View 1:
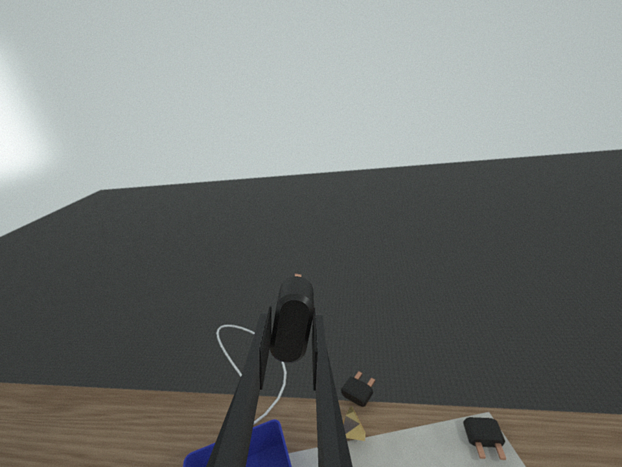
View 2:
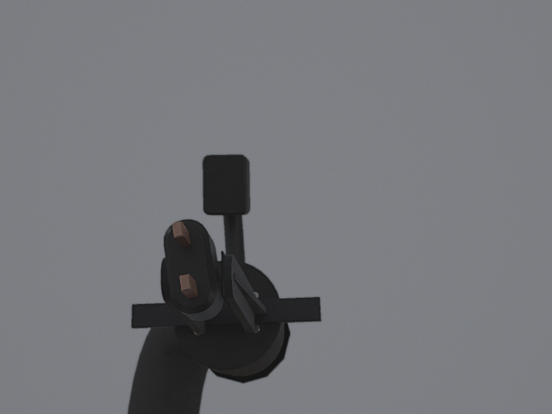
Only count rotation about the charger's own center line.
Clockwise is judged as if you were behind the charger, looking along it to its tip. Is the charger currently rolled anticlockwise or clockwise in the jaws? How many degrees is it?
clockwise, 8°
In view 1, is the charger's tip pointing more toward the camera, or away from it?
away
